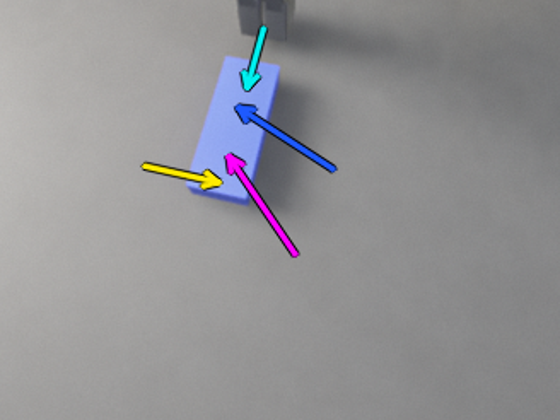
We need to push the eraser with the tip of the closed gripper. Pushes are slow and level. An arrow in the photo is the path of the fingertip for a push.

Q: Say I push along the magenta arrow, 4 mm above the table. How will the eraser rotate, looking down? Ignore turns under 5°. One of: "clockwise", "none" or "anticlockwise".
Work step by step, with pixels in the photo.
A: The push goes from [295, 254] to [229, 156].
In the photo, it goes mostly up.
The center of mass is at [236, 128].
The push's line passes left of the center of mass.
Pushing up, left of the center of mass, turns it clockwise.
Answer: clockwise
